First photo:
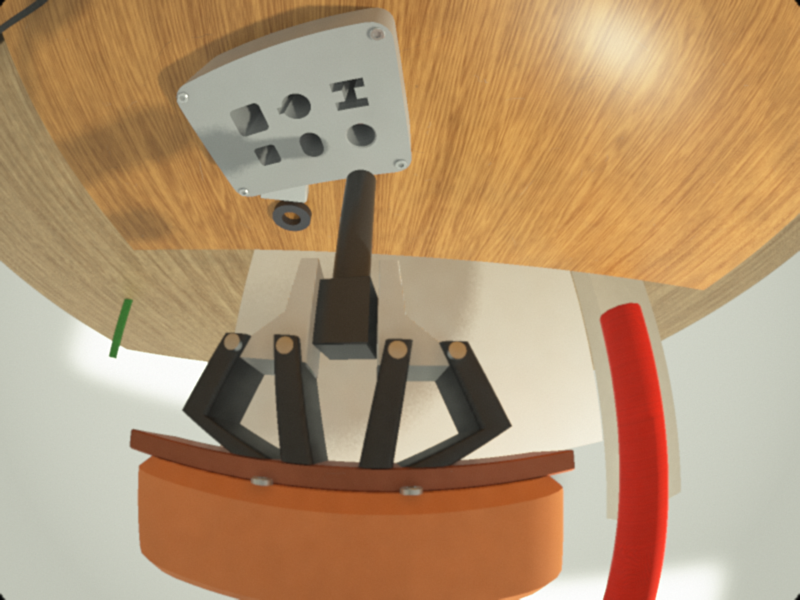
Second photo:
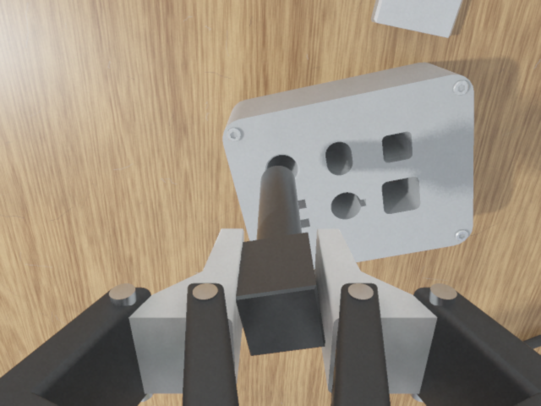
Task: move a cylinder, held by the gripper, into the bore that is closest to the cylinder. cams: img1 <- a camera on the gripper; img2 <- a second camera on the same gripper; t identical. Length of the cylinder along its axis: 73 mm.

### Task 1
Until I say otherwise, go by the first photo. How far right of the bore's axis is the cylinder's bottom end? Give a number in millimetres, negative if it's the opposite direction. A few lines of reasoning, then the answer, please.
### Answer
Leading end at (361, 180), bore at (360, 136)
Gap along the axis ≈ 26.2 mm
Pushed straight in, it lands at (365, 145)
Its miss has a component of 6.1 px right
Scale that way ≈ 2.13 px/mm
Offset = 6.1 / 2.13 = 2.9 mm
So: +2.9

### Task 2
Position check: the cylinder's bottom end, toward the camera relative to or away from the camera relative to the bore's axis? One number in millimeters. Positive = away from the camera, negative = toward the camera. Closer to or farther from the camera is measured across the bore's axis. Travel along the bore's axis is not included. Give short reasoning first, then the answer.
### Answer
The first photo: leading end at (361, 180), bore at (360, 136)
The second photo: leading end at (277, 182), bore at (282, 170)
Let g be the gap along the axis, d the offset away from the first photo's camera, and s the offset to the right in the first photo
s ≈ 2.9 mm
In the first photo it looks 18.9 mm out along the axis: 0.55 g + 0.83 d - 0.01 s = 18.9
In the second photo it looks 4.2 mm out along the axis: 0.37 g - 0.92 d - 0.17 s = 4.2
Solving: g = 26.2 mm, d = 5.4 mm
So: +5.4

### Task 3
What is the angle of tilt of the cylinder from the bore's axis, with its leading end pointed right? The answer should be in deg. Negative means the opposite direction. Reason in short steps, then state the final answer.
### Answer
Leading end at (361, 180)
50 mm back along its center line: (350, 285)
If it were straight, that would be at (350, 285)
The difference has a component of 0.0 px right
At about 3.07 px/mm, that's 0.0 / 3.07 = 0.0 mm
Its tail end leans asin(0.0 / 50) = 0° that way
So: 0
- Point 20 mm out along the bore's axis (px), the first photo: (356, 161)
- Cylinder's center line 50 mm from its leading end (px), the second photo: (280, 260)
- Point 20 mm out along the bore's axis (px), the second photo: (283, 189)
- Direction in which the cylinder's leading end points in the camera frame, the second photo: [0.00, -0.44, 0.90]
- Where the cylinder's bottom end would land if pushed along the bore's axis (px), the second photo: (277, 157)
